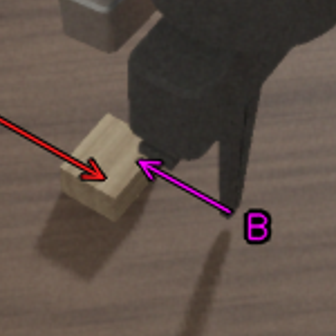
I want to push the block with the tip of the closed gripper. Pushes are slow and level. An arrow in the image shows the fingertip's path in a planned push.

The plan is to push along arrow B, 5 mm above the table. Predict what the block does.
It slides, and turns counterclockwise by about 10° (seen from above).
